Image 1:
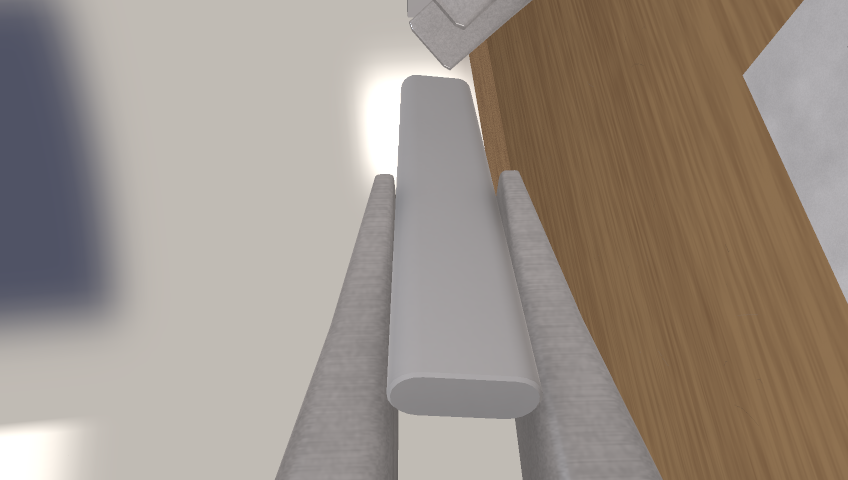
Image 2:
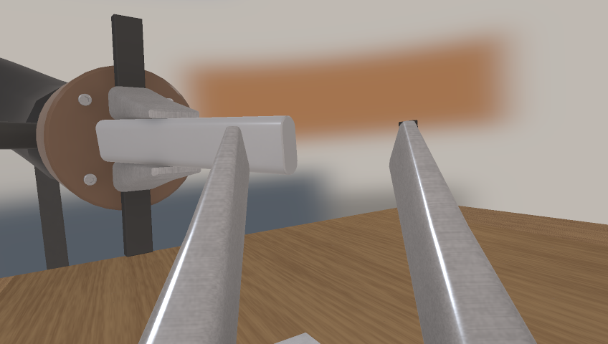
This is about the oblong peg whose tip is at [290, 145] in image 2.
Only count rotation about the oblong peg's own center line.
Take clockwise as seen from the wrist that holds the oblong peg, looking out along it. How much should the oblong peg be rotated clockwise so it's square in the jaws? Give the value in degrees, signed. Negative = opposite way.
-7
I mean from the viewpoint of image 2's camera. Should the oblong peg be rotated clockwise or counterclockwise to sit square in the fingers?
Clockwise
